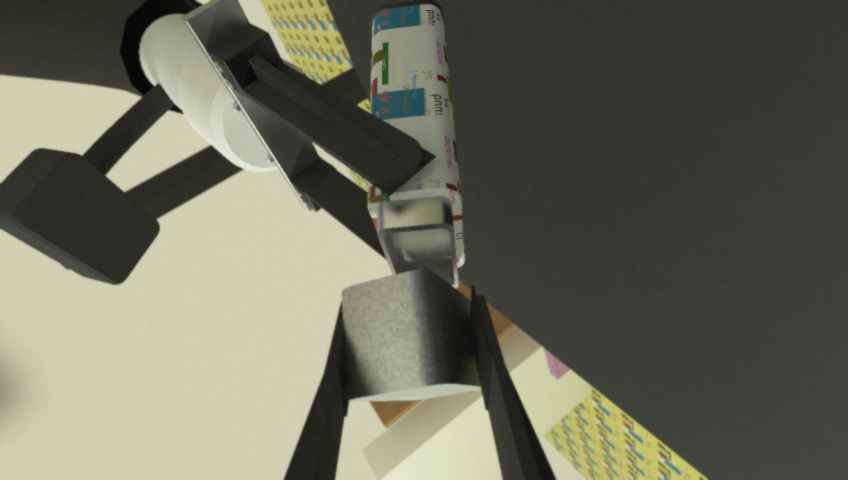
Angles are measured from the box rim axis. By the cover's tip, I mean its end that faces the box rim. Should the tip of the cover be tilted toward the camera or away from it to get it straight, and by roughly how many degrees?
Away from the camera, 8.1°
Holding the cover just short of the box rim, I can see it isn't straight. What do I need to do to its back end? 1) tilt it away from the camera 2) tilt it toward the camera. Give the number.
2
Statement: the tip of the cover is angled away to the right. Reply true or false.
false
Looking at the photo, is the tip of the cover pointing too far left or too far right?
It's pointing too far left.
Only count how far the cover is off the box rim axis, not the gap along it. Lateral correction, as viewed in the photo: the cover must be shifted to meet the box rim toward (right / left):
Right
